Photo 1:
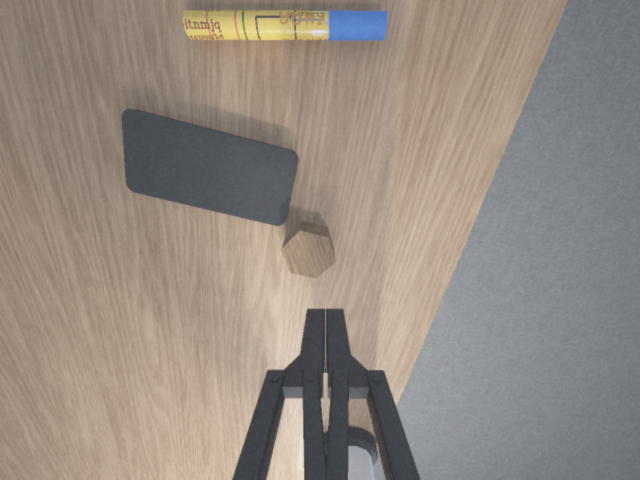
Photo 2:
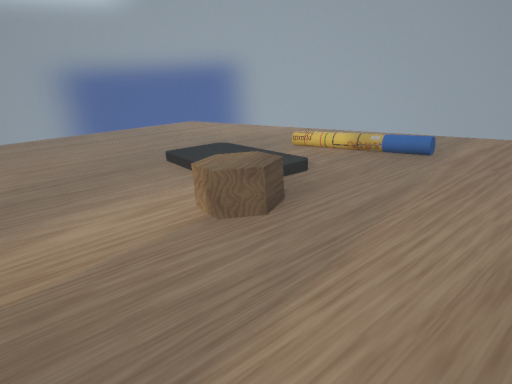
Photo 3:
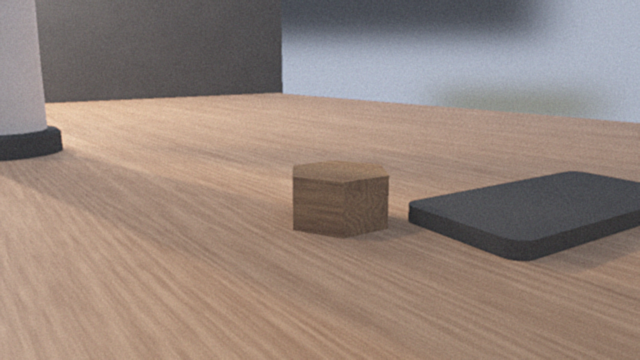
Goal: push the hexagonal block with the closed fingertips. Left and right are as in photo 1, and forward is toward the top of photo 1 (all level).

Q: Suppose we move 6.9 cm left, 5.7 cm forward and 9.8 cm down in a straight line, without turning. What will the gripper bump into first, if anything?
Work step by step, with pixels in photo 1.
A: Path of the gripper's tip: (325, 315) to (239, 175)
Height above the table: 12.7 cm to 2.9 cm
Nothing is in the way.
Answer: Nothing
